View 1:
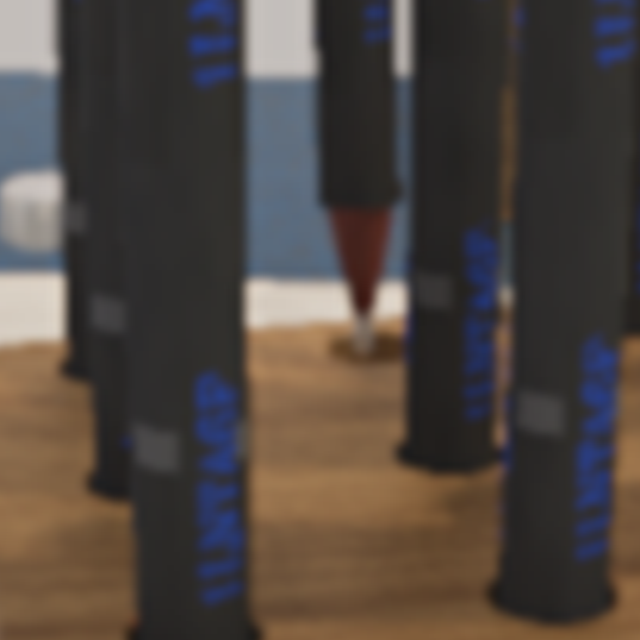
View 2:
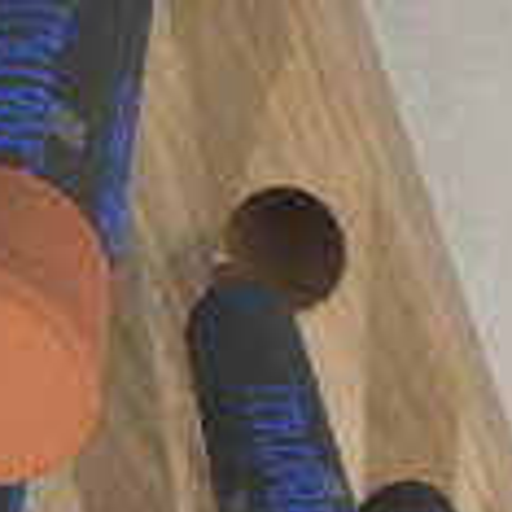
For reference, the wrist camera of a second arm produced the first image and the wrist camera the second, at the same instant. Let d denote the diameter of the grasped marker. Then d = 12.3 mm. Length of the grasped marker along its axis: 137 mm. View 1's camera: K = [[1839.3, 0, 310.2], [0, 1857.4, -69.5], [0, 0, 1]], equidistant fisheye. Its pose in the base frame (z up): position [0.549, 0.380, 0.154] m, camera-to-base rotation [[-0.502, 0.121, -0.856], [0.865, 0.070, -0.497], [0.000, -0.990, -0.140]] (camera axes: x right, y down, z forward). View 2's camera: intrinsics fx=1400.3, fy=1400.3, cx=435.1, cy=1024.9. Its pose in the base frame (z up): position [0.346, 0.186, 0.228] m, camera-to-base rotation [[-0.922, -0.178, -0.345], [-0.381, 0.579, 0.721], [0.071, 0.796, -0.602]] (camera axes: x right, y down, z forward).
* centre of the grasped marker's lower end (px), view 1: [364, 352]
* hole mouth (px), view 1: [373, 346]
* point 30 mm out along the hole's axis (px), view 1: [375, 150]
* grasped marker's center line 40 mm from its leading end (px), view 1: [356, 75]
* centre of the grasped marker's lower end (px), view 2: [221, 257]
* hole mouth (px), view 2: [284, 253]
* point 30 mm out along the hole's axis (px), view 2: [286, 386]
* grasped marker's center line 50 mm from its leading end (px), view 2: [277, 473]
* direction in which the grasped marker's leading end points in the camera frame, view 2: [-0.20, -0.75, 0.63]
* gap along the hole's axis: 1.8 mm
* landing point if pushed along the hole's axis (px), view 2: [221, 250]
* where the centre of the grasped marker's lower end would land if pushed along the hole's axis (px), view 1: [364, 364]
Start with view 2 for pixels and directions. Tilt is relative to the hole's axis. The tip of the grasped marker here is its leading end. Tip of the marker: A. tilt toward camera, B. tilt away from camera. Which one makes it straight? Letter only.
A
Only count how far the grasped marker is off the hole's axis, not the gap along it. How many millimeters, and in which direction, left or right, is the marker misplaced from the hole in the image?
7.3 mm, left
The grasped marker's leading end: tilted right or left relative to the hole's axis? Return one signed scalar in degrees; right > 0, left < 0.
-7.2
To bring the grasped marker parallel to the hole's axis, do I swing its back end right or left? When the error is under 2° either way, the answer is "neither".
left
